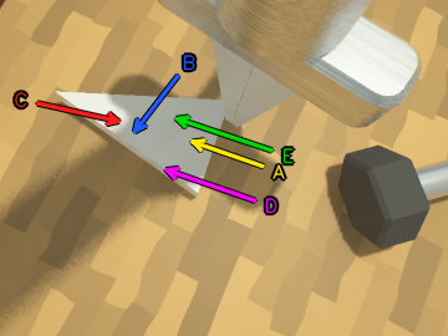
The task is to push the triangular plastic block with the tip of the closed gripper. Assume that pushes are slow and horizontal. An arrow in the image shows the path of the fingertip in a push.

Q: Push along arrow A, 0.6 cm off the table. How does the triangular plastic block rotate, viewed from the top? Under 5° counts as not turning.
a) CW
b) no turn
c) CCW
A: b
